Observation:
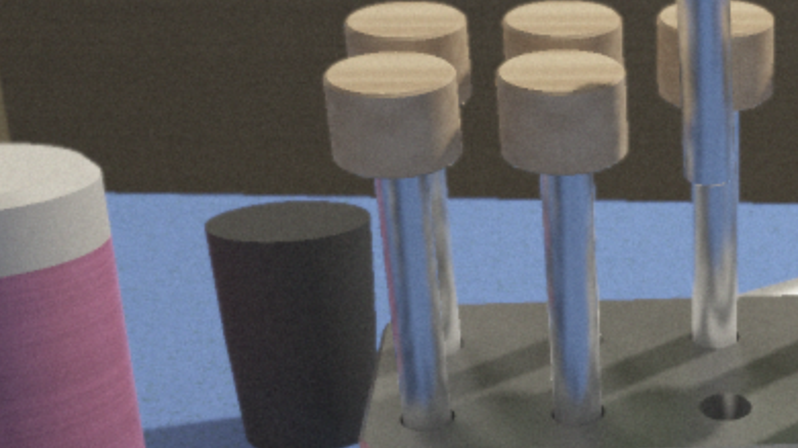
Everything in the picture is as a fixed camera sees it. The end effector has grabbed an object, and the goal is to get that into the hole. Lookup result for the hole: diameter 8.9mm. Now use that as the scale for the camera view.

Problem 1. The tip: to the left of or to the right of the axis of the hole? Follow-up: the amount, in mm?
Left, 2.6 mm
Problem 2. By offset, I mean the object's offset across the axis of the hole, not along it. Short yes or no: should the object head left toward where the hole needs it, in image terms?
No
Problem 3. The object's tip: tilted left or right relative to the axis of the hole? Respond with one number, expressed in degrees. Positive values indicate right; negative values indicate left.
2
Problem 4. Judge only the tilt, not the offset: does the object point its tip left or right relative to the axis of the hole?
Right
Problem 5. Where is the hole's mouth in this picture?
(725, 406)
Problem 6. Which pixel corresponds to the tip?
(709, 176)
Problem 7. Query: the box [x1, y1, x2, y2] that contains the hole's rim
[699, 393, 751, 420]
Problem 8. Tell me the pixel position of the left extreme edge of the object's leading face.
(687, 177)
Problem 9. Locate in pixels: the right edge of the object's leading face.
(731, 176)
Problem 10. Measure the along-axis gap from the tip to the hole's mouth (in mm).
40.9 mm
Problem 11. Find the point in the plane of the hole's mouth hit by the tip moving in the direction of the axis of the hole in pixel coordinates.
(709, 403)
